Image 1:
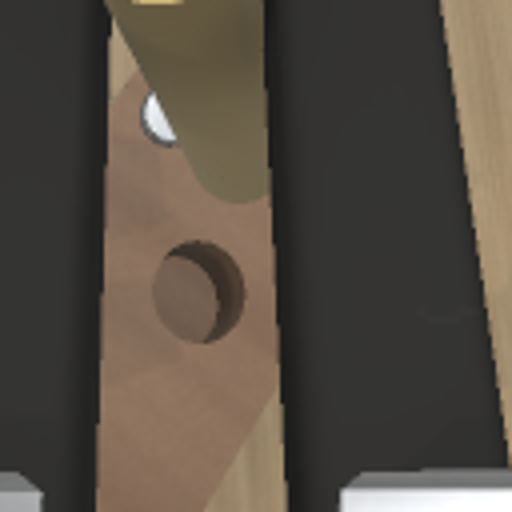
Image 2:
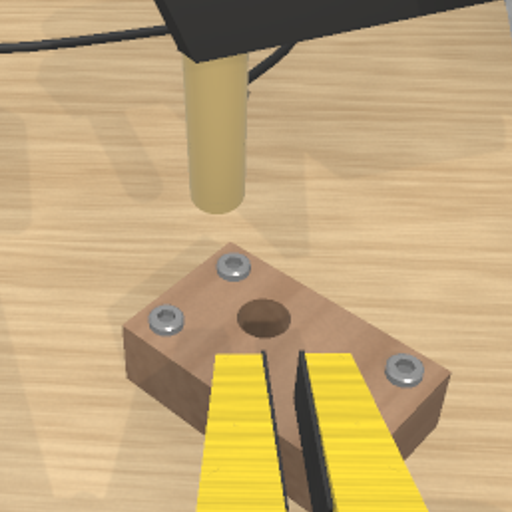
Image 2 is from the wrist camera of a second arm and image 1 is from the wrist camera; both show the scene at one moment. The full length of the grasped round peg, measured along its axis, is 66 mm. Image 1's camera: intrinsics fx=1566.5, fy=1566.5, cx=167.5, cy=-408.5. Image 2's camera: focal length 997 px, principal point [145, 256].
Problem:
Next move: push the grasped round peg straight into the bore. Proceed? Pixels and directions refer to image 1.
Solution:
No. Swing the grasped round peg's rear end 16 deg to the right, pivoting on its tip. Shift the grasped round peg 2.6 mm to the right and 8.1 mm toward the bottom of the picture. Then guide it straight in.
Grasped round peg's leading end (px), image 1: [238, 151]
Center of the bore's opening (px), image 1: [199, 291]
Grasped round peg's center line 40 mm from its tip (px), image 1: [202, 42]
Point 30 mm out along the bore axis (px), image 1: [270, 255]
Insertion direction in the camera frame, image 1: [-0.18, 0.48, 0.86]
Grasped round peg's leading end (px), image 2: [217, 191]
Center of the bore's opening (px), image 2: [263, 318]
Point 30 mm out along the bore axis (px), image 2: [271, 185]
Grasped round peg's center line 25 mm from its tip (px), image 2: [215, 84]
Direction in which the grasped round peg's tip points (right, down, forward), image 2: [0.07, 0.51, 0.86]
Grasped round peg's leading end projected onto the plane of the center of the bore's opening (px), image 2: [216, 325]
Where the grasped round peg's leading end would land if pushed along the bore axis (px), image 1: [173, 204]
